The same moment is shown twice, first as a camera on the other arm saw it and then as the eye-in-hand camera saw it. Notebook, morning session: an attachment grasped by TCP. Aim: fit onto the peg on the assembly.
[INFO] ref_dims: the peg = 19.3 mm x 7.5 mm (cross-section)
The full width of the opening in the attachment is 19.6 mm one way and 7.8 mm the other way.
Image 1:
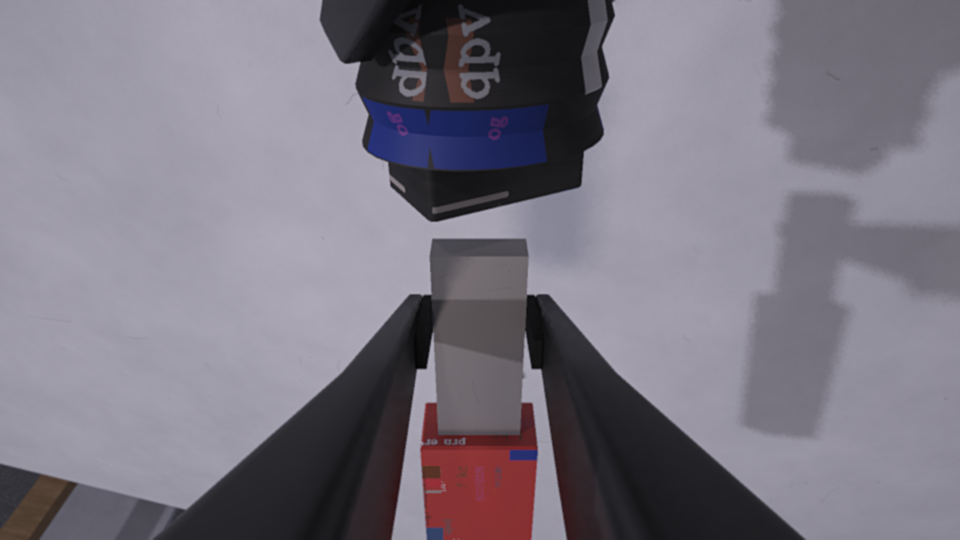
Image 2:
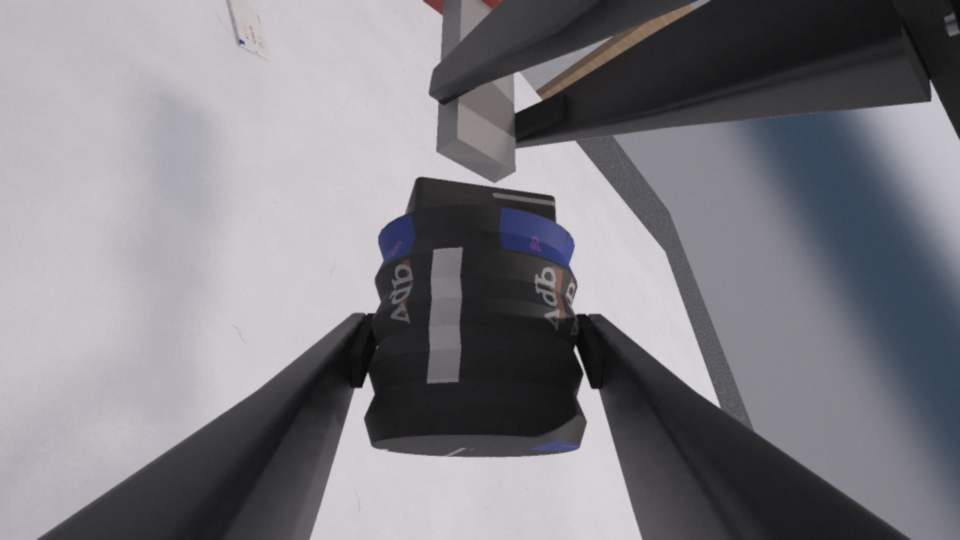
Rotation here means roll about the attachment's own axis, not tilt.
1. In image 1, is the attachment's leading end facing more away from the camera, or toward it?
Away

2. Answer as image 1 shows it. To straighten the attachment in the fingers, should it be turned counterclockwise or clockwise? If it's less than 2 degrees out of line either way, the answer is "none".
Counterclockwise
